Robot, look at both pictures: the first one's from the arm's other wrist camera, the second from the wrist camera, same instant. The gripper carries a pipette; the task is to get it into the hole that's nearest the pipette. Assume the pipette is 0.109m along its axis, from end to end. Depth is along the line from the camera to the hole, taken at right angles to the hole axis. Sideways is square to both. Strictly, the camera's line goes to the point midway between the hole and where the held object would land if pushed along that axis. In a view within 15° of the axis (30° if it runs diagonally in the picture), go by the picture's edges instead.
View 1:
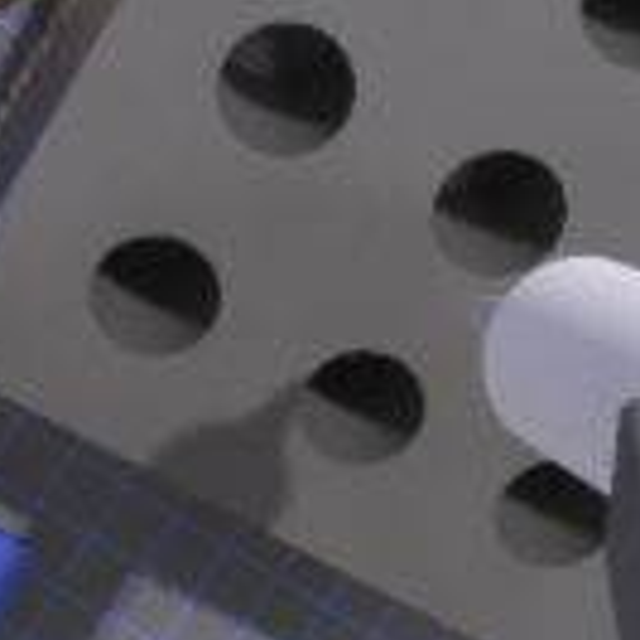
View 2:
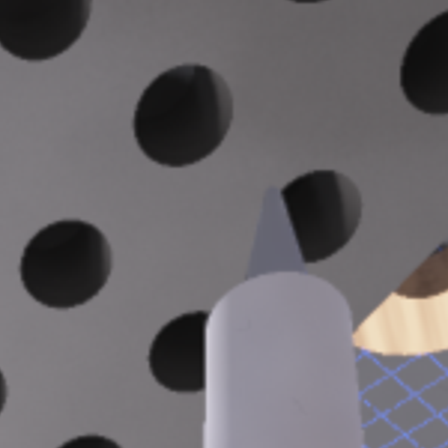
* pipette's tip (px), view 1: (475, 307)
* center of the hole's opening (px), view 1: (499, 214)
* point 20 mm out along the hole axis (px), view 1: (524, 282)
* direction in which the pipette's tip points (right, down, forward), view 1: [-0.17, -0.21, 0.96]
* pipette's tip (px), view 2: (272, 193)
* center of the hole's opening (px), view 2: (183, 116)
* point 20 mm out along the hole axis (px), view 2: (209, 152)
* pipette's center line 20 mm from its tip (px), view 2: (275, 276)
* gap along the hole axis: 31.4 mm
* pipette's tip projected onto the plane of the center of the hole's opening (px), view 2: (223, 132)
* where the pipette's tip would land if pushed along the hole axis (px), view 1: (440, 198)

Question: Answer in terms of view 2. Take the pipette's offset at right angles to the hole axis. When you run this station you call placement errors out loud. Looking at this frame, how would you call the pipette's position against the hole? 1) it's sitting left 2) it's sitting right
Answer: 2

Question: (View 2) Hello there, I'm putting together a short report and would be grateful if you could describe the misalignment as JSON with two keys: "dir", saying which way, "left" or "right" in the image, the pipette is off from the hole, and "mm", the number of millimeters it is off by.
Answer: {"dir": "right", "mm": 7.1}

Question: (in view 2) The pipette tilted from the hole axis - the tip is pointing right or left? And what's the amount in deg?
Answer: 10° right

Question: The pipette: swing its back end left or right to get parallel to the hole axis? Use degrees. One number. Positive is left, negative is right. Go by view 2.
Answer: -10

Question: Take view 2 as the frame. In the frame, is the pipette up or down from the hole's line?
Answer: It's down from the line in the frame.

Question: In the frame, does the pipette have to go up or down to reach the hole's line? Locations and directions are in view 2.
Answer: It has to go up in the frame.

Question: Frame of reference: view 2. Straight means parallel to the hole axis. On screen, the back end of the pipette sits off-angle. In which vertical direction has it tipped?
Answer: Down

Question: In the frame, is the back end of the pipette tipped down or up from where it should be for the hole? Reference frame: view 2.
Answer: down

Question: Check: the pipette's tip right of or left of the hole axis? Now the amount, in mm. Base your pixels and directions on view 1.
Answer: 5.9 mm left

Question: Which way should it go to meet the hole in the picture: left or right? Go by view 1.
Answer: Right
